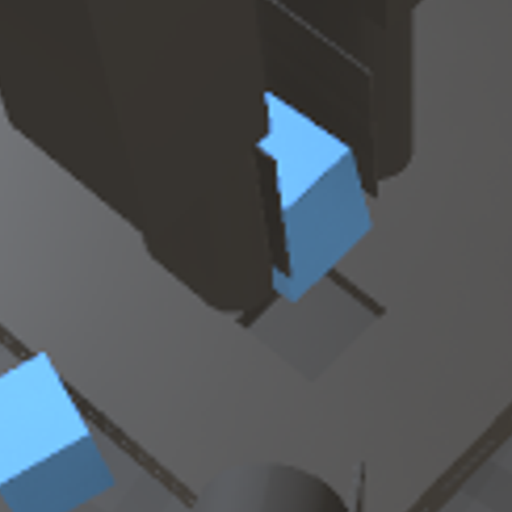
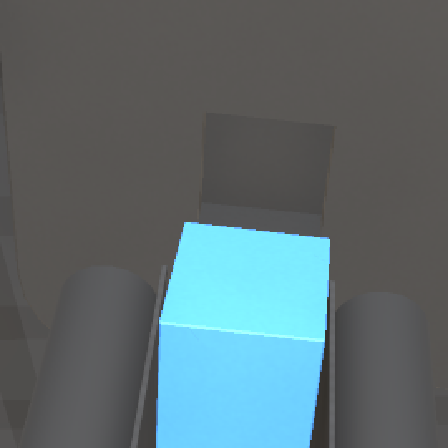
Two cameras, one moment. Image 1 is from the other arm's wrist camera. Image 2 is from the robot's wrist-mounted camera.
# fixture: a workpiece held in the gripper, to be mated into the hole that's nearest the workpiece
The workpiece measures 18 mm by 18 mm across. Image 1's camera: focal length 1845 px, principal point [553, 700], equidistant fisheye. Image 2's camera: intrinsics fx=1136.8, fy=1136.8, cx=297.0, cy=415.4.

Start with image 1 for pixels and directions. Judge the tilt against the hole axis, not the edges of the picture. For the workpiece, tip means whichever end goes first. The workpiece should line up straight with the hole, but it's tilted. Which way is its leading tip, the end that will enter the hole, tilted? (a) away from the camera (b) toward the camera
b
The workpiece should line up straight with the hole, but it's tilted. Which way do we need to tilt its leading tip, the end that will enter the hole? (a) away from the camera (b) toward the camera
a
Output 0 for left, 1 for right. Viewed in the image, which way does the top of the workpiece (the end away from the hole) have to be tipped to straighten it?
1
